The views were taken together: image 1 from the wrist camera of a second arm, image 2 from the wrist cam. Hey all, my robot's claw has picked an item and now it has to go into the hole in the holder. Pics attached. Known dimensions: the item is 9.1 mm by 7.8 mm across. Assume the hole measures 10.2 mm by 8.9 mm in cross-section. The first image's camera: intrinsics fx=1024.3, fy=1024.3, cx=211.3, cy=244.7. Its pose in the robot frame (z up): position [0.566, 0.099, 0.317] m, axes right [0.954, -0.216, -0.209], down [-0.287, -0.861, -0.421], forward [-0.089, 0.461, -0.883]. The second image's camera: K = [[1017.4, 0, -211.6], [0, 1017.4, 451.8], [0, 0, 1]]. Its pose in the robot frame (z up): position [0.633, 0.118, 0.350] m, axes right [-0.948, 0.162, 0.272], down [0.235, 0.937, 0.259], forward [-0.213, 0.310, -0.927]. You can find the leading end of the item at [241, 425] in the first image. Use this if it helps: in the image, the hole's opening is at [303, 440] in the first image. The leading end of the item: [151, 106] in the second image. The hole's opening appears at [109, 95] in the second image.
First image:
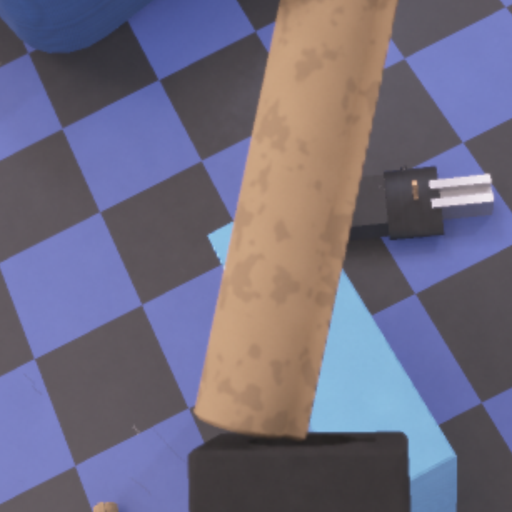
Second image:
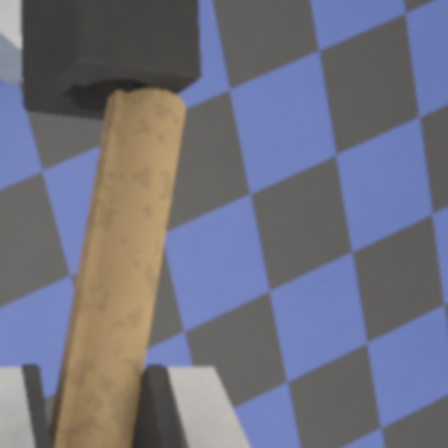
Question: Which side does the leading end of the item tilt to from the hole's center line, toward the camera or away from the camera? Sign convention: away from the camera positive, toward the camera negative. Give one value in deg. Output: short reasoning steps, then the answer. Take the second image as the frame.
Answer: If it were straight, the item would be seen about 67° from end-on
It's seen about 57° from end-on
Its back end leans 67 - 57 = 10° toward the camera, so its leading end points away from the camera
So: +10

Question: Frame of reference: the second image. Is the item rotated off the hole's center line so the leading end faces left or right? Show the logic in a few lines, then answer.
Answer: Leading end at [151, 106]
30 mm back along its center line: [111, 340]
If it were straight, that would be at [160, 353]
The difference has a component of 48.7 px left
At about 9.19 px/mm, that's 48.7 / 9.19 = 5.3 mm
Its back end leans asin(5.3 / 30) = 10° that way, so its leading end points right
So: Right

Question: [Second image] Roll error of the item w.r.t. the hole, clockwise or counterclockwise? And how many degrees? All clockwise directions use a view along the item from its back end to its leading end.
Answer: Counterclockwise, 1°
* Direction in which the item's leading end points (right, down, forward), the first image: [-0.21, 0.98, 0.00]
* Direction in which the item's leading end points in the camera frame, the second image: [0.22, -0.95, 0.20]
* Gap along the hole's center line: 1.4 mm
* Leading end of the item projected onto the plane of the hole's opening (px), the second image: [150, 95]
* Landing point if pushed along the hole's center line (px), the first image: [242, 442]
